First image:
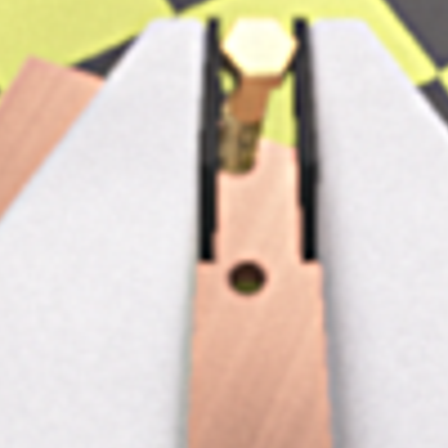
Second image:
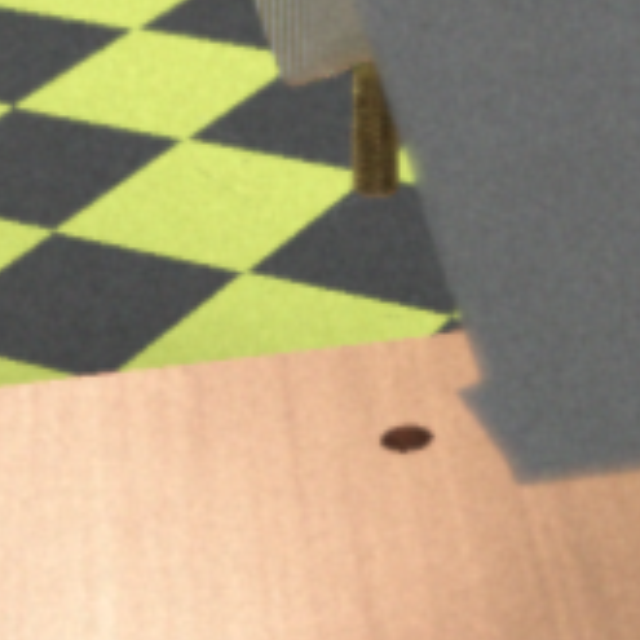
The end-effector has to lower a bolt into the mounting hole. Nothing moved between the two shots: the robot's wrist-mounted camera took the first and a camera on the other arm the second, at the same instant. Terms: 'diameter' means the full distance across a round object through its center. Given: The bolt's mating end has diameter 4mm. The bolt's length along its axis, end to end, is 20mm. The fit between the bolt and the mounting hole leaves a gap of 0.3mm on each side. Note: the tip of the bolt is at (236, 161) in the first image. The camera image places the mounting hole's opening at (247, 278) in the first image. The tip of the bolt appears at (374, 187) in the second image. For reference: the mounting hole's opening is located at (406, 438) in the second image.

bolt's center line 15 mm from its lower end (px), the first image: (253, 74)
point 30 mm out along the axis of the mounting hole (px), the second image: (376, 113)
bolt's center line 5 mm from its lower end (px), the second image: (376, 129)
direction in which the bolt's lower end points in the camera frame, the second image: [-0.03, 0.90, 0.44]
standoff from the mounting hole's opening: 24 mm
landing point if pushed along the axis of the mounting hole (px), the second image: (398, 442)
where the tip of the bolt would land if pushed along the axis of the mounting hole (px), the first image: (239, 279)
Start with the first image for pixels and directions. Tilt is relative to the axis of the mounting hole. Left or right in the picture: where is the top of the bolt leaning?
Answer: Right
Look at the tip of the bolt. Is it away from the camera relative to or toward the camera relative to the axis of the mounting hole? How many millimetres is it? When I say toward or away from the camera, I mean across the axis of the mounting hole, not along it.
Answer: 0 mm
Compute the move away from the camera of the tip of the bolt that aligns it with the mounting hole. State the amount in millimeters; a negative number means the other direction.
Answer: 0
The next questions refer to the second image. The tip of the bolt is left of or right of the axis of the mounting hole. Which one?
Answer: left
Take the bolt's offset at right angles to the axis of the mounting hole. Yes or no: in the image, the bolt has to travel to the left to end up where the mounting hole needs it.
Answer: No
